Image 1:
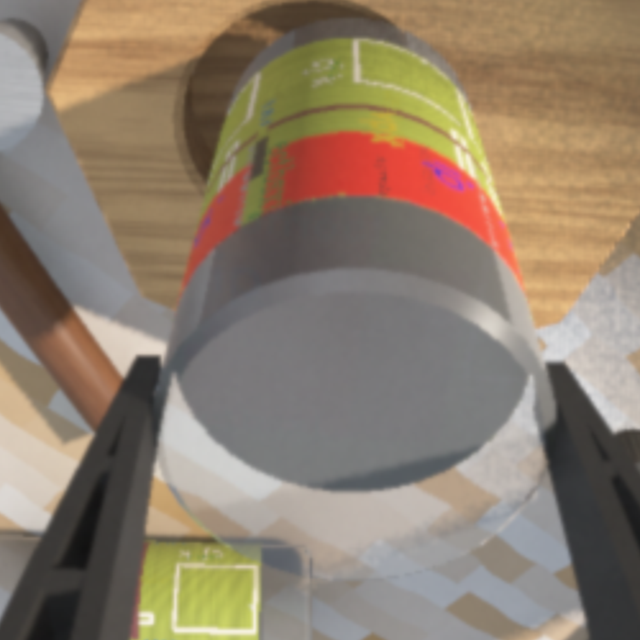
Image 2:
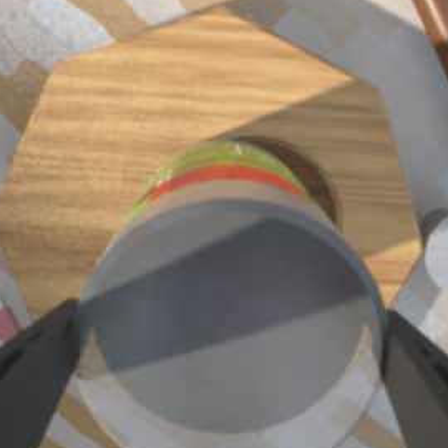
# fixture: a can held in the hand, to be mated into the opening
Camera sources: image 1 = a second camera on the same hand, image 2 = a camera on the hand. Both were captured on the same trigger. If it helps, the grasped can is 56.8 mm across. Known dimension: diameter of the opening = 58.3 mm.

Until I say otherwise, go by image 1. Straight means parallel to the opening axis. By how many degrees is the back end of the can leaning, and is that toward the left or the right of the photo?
2°, toward the left.

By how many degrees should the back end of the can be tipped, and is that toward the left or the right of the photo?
2°, toward the right.

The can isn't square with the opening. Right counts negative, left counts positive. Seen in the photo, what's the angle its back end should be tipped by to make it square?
-2°

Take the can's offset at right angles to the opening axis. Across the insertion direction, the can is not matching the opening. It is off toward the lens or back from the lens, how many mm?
Back from the lens, 2 mm.

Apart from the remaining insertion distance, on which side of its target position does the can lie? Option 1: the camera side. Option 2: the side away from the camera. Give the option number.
2

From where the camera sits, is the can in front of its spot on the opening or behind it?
behind

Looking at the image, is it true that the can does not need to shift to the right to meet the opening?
Yes

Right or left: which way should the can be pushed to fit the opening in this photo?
It should be pushed to the left.

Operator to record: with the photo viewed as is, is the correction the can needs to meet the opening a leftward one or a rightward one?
Leftward
